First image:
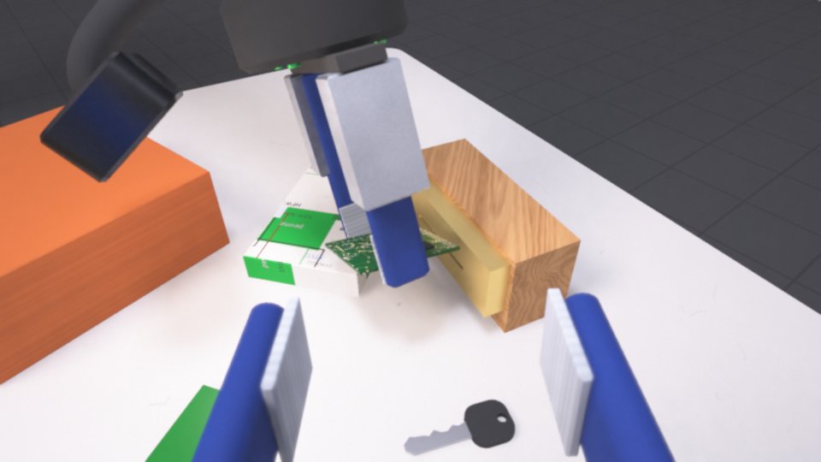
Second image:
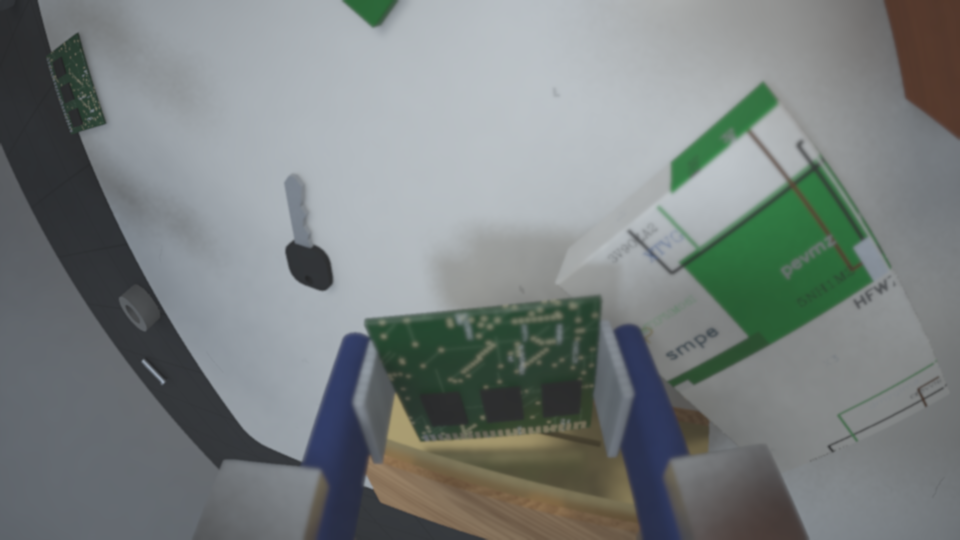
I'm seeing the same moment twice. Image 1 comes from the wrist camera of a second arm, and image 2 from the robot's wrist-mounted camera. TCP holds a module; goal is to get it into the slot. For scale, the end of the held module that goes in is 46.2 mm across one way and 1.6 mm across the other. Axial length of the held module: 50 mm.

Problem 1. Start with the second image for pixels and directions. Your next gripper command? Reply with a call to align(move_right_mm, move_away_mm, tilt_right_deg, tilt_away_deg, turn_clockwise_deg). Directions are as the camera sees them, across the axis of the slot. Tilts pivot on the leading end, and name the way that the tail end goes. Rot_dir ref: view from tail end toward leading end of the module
align(4.3, 5.4, 3, 6, 21)
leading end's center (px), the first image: (435, 235)
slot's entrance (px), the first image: (439, 240)
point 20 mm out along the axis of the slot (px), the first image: (404, 252)
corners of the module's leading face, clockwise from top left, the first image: (413, 223), (459, 246), (459, 249), (413, 226)
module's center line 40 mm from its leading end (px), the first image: (360, 253)
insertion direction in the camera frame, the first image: [0.90, -0.28, 0.33]
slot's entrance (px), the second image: (520, 426)
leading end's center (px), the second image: (504, 434)
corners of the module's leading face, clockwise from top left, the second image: (422, 437), (588, 422), (589, 428), (421, 442)
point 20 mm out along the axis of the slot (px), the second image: (519, 381)
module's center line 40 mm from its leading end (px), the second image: (486, 341)
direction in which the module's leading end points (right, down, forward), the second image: [0.13, 0.74, 0.66]
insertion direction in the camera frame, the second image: [0.07, 0.80, 0.59]
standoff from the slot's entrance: 4 mm
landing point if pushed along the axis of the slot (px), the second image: (505, 442)
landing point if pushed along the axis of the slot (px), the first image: (442, 233)

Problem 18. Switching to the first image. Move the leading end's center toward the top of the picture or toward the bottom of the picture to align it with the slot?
down
